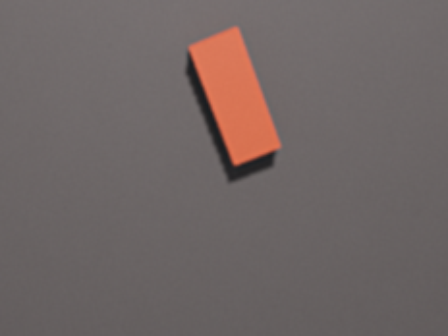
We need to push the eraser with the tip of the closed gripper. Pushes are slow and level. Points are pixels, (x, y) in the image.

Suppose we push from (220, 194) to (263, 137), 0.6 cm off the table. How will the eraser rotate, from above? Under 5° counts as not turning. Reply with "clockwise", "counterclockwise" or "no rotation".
counterclockwise
